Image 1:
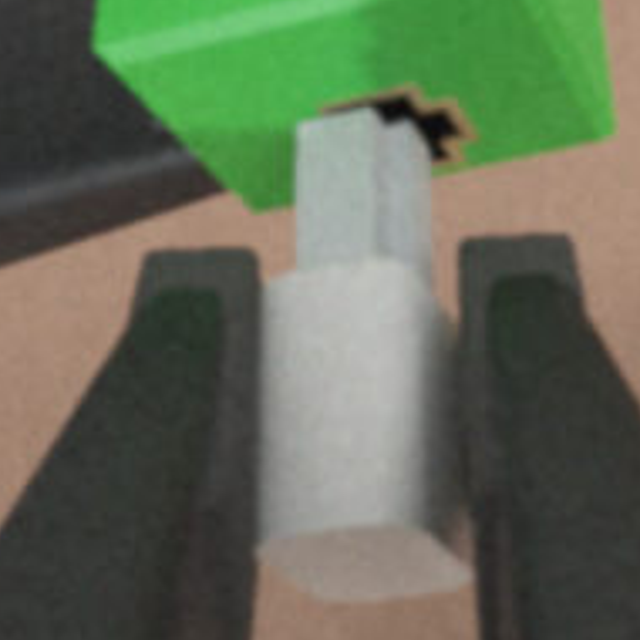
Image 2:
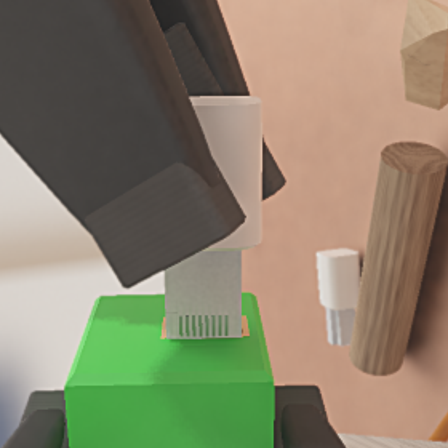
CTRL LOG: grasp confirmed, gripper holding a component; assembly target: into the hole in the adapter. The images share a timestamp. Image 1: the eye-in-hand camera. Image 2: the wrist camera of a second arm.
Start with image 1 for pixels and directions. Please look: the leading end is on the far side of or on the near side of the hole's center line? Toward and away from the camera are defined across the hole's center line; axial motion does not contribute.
far side
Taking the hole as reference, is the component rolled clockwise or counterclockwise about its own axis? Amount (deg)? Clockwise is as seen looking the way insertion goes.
1 degree clockwise
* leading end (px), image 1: [358, 146]
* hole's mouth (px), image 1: [393, 134]
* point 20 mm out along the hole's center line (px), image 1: [400, 352]
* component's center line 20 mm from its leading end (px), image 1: [362, 365]
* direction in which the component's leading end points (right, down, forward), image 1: [-0.03, -0.81, 0.58]
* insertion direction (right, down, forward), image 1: [-0.03, -0.81, 0.58]
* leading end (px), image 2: [204, 331]
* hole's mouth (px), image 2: [205, 326]
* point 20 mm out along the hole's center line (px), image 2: [202, 206]
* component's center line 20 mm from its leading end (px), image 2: [201, 207]
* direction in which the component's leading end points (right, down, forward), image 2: [0.02, 0.94, 0.33]
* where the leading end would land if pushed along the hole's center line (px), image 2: [204, 334]
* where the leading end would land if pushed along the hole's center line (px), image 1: [358, 141]
